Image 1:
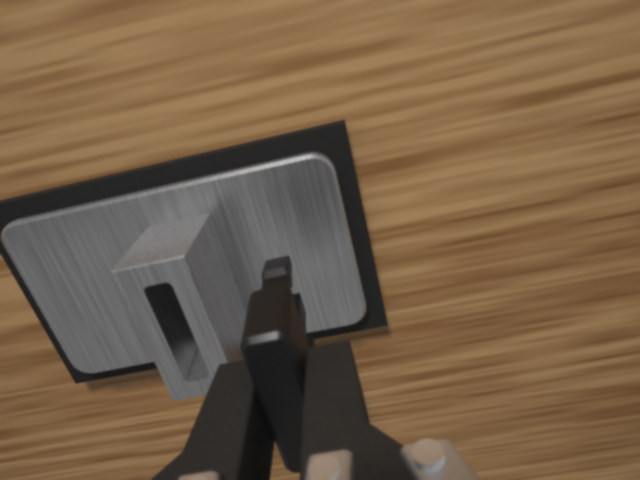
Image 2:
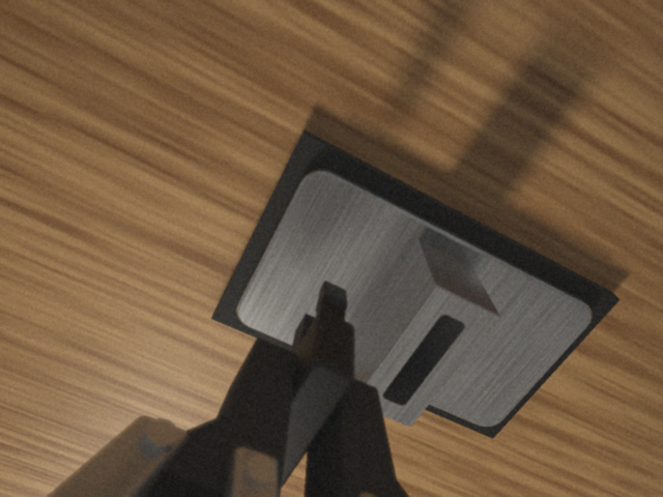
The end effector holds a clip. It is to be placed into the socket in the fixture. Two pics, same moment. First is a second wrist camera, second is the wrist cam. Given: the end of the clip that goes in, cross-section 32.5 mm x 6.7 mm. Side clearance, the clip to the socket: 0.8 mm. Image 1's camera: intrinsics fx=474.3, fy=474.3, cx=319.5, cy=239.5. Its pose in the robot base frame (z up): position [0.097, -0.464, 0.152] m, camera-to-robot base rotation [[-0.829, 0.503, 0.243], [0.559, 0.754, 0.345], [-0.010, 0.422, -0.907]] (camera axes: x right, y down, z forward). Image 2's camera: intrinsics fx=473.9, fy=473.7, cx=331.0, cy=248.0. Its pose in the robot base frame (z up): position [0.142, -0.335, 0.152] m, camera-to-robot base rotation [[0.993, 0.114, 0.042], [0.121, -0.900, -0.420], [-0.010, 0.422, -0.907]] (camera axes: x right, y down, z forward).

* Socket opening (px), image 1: (178, 334)
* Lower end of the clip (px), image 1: (291, 304)
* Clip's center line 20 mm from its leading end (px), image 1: (289, 349)
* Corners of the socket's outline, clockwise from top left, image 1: (142, 287), (170, 281), (211, 377), (185, 382)
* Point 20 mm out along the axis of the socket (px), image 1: (155, 383)
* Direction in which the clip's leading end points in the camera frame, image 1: [-0.04, -0.41, 0.91]
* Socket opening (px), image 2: (422, 362)
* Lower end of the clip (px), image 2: (311, 326)
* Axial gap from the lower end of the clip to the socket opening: 0.9 mm
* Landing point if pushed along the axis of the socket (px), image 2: (311, 324)
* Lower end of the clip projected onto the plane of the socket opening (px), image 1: (291, 302)

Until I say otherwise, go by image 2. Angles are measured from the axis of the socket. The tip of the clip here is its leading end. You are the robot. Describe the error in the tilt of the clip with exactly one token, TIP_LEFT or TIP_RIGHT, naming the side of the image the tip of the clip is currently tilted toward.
TIP_RIGHT

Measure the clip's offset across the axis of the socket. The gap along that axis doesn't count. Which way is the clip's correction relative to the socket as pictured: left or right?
Right

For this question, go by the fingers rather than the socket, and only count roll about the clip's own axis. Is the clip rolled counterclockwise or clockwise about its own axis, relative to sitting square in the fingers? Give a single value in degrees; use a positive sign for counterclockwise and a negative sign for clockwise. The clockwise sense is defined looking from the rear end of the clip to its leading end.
0

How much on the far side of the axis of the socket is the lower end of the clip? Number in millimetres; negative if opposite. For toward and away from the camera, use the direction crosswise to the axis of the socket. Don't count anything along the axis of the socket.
-16.5

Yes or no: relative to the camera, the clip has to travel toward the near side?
No

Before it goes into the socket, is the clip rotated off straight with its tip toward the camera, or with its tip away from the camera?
It's rotated with its tip away from the camera.

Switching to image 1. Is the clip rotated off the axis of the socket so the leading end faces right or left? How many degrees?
2° left

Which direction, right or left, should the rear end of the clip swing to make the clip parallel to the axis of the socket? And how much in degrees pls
2° left

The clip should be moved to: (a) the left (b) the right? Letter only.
a
